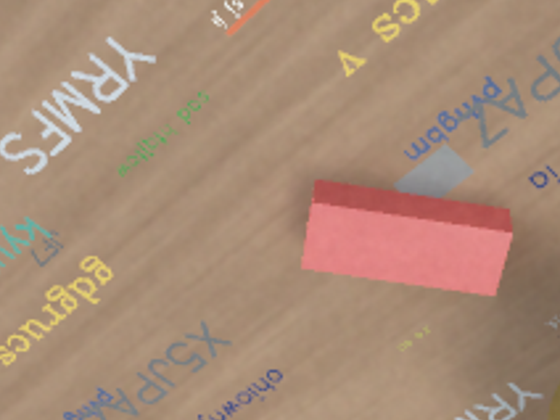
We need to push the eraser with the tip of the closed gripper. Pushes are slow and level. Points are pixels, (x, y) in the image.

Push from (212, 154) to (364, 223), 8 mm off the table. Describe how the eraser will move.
It slides along with almost no turn.

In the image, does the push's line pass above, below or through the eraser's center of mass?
Through it

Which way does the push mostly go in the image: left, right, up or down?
right
